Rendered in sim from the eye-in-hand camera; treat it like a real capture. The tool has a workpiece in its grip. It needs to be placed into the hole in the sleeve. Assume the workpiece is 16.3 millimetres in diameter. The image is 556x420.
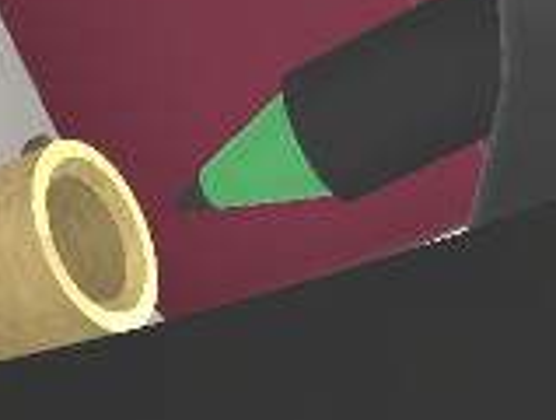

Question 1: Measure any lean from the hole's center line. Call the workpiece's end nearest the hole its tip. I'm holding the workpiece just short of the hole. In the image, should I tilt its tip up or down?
Up
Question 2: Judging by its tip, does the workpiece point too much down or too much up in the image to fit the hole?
down
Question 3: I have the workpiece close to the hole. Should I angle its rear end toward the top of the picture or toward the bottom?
Bottom
